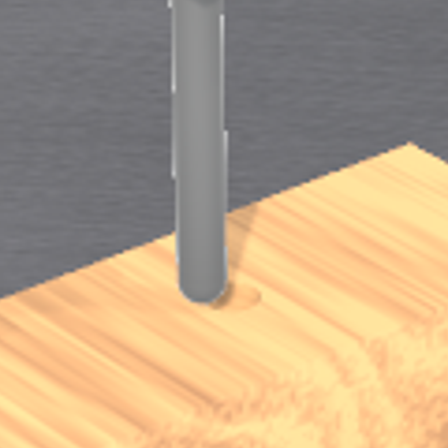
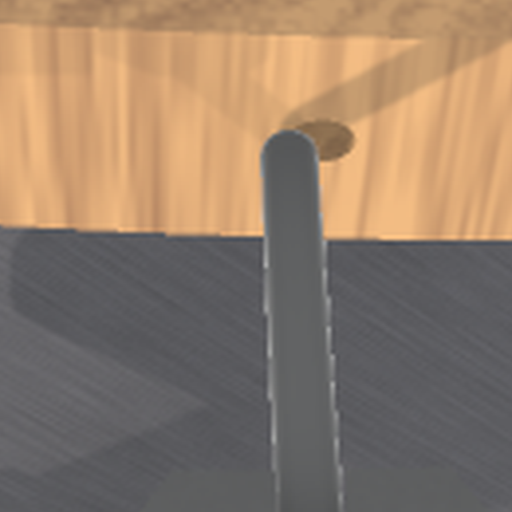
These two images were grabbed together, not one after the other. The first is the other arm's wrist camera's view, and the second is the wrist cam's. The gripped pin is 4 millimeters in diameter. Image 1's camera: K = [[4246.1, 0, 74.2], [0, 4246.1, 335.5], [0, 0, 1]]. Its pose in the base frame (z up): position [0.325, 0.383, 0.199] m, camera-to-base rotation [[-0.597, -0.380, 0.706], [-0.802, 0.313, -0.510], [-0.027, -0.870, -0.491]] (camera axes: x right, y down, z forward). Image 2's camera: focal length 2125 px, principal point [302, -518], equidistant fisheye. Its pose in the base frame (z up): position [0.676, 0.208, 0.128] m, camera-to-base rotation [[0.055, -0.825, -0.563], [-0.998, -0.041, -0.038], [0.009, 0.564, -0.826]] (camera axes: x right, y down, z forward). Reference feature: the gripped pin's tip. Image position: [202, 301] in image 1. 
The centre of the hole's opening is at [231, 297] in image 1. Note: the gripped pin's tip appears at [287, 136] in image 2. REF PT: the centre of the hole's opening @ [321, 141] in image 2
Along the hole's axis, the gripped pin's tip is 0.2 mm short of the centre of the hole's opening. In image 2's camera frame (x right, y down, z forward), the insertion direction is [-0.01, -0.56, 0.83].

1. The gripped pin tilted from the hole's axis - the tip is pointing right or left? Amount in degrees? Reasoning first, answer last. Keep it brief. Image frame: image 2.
Tip at [287, 136]
20 mm back along its center line: [301, 369]
If it were straight, that would be at [289, 378]
The difference has a component of 12.1 px right
At about 15.81 px/mm, that's 12.1 / 15.81 = 0.8 mm
Its tail end leans asin(0.8 / 20) = 2° that way, so its tip points left
So: Left, 2°
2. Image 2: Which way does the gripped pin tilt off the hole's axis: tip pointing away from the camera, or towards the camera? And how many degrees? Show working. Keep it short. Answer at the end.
Tip at [287, 136]
20 mm back along its center line: [301, 369]
If it were straight, that would be at [289, 378]
The difference has a component of 8.1 px towards the camera
At about 8.04 px/mm, that's 8.1 / 8.04 = 1.0 mm
Its tail end leans asin(1.0 / 20) = 3° that way, so its tip points away from the camera
So: Away, 3°
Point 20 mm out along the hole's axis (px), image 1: [228, 70]
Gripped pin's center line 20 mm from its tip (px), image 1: [198, 67]
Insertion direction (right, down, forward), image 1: [0.03, 0.87, 0.49]
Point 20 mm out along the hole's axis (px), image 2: [326, 382]
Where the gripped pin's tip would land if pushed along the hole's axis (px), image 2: [287, 134]
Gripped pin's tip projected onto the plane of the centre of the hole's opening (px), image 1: [202, 303]
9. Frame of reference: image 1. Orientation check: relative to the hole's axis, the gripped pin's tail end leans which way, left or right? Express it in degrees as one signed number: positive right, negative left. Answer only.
0
